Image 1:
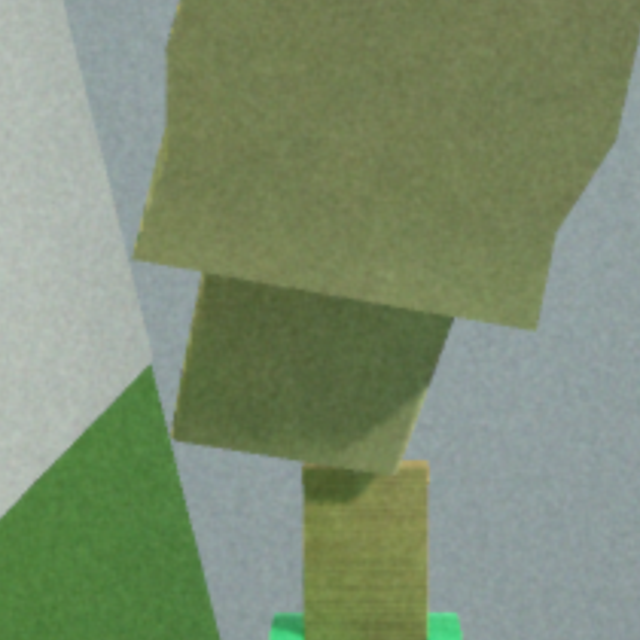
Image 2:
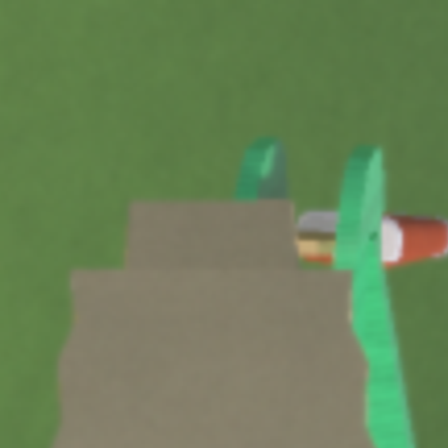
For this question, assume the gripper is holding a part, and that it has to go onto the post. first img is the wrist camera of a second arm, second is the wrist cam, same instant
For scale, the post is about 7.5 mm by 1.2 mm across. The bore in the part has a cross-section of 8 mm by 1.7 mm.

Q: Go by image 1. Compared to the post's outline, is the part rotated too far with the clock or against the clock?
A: against

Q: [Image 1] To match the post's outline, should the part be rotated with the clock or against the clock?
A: with

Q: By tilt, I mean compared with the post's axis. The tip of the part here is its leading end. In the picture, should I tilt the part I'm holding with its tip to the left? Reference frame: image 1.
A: No

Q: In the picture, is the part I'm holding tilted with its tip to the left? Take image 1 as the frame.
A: Yes

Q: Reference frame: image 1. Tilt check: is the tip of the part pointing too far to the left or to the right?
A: left

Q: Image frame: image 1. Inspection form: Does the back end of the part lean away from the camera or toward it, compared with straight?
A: The back end leans 28° toward the camera.

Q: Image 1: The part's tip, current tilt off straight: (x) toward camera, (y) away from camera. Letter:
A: y

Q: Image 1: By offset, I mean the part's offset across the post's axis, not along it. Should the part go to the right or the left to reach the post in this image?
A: The right

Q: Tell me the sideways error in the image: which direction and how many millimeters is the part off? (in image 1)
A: Left, 5 mm
